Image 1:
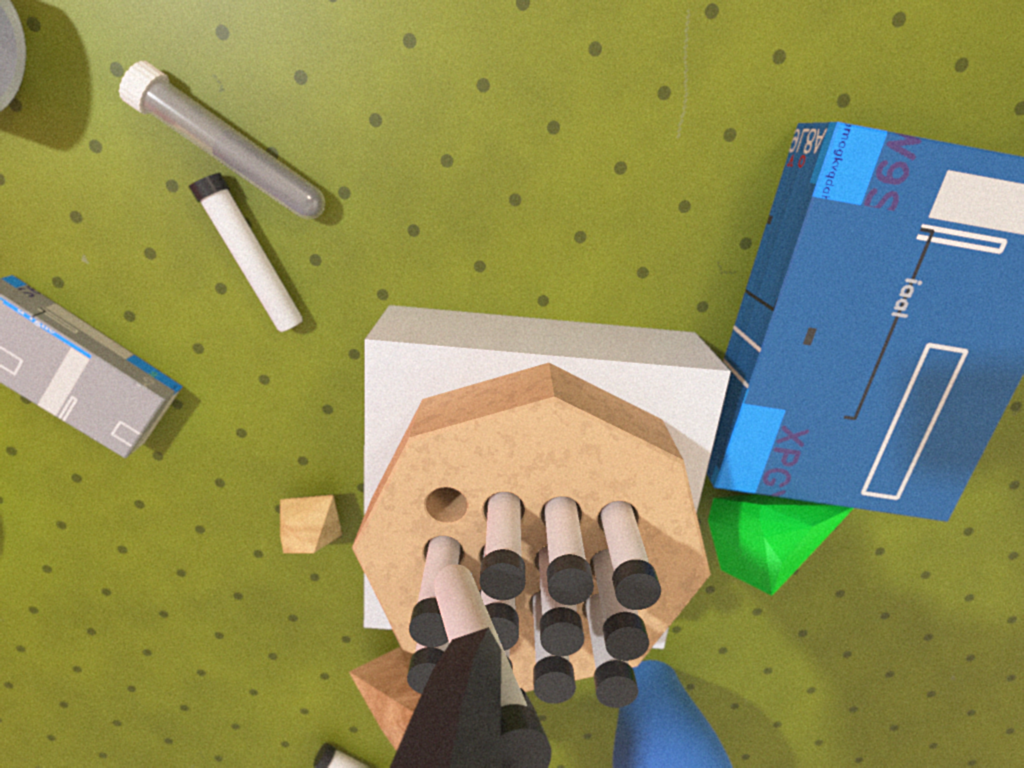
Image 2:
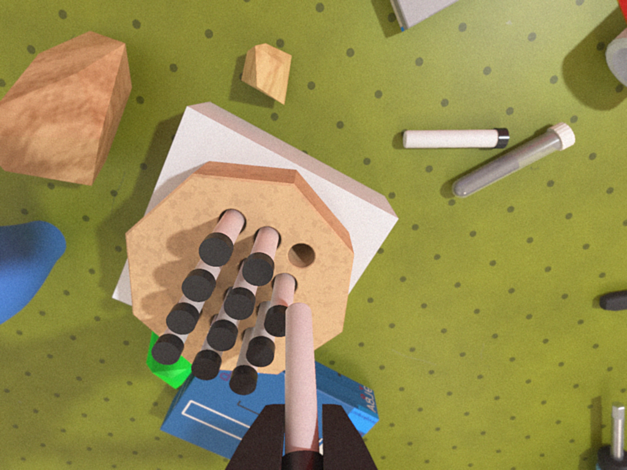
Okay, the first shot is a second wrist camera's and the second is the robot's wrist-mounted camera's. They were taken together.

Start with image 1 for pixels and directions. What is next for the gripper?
Tilt the gripped test tube's rear end 14° left and 13° away from the camera, pivoting on its tip. Shift the gripped test tube 4.2 mm left and 2.6 mm away from the camera. Then slide it straight in.

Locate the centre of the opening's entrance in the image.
(446, 506)

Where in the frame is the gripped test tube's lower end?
(452, 580)

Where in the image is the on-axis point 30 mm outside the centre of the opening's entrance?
(433, 581)

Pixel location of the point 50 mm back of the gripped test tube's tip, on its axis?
(514, 756)

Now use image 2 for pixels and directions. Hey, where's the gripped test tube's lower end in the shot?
(298, 309)

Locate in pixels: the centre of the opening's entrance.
(301, 256)

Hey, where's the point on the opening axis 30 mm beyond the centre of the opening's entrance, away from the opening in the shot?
(298, 294)

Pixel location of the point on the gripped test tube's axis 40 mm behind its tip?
(301, 433)

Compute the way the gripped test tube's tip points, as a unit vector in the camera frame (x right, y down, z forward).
[-0.05, -0.65, 0.76]

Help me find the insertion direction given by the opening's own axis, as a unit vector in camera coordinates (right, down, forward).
[0.00, -0.38, 0.93]

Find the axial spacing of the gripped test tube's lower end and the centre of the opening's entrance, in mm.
32.1 mm

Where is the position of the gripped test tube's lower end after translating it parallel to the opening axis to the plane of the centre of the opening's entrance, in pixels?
(301, 266)

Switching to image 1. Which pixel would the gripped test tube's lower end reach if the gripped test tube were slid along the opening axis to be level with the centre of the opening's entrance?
(463, 500)

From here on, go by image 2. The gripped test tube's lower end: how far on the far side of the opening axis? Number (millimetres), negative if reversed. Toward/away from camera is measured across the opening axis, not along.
4.9

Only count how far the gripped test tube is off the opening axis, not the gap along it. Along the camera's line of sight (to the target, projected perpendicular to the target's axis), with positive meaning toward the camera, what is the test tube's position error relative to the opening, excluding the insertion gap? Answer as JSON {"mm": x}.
{"mm": -4.9}
